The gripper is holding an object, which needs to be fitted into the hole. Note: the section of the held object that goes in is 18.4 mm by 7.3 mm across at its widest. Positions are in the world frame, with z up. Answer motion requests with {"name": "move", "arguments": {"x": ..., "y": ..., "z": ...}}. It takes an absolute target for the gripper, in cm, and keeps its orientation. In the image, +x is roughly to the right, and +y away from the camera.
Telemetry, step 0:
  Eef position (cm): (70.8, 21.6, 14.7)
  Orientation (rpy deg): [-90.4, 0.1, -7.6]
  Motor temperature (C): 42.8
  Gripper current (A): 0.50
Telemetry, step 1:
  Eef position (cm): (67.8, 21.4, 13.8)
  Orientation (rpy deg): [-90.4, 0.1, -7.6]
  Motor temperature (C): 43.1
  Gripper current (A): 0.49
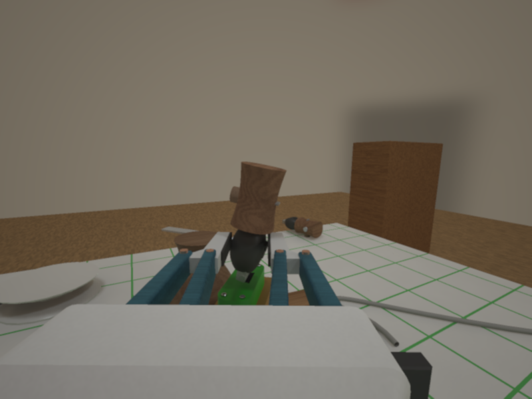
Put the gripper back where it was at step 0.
{"name": "move", "arguments": {"x": 70.8, "y": 21.6, "z": 14.7}}
